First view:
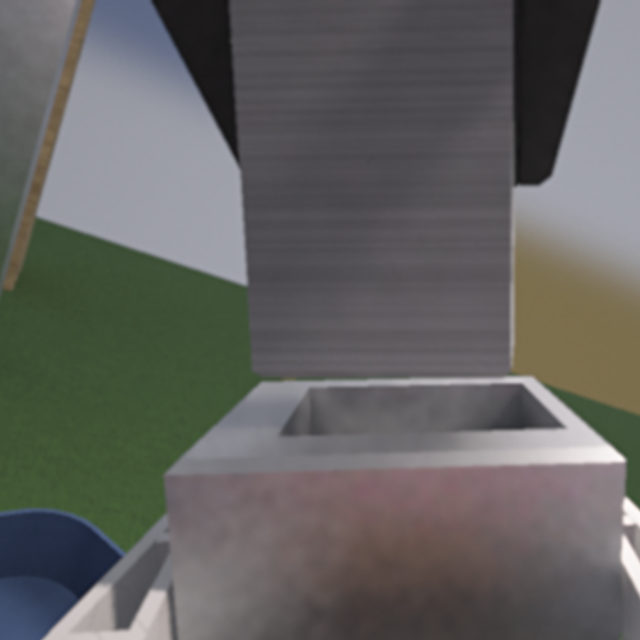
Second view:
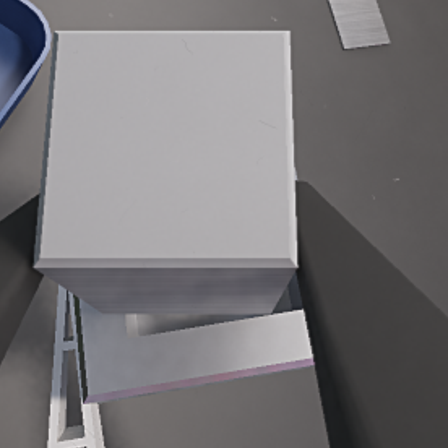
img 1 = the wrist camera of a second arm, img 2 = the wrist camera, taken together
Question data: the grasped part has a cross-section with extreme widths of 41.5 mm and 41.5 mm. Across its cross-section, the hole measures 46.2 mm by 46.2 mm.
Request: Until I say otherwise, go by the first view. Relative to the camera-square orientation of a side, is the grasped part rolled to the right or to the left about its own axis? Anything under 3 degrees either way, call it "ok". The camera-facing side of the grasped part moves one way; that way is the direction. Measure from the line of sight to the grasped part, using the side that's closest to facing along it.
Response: Left
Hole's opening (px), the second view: (202, 236)
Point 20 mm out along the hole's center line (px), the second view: (200, 220)
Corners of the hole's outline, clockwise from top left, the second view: (108, 168), (271, 143), (303, 309), (127, 338)
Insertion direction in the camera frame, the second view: [0.00, 0.33, 0.94]
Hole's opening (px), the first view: (420, 405)
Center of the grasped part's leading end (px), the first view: (400, 361)
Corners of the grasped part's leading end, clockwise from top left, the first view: (262, 377), (323, 348), (507, 349), (503, 378)
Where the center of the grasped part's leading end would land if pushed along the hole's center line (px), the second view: (189, 239)
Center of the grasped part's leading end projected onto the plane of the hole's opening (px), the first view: (401, 405)
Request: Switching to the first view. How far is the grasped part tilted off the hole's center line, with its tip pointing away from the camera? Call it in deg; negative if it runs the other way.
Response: 0
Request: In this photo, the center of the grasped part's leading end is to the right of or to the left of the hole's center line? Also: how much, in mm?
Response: 3.5 mm left
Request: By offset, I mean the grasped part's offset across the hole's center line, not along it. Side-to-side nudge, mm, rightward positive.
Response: 3.5 mm
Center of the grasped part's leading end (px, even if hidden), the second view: (188, 232)
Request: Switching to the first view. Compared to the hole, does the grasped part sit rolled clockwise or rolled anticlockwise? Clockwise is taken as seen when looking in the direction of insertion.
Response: Clockwise
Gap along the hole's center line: 8.3 mm
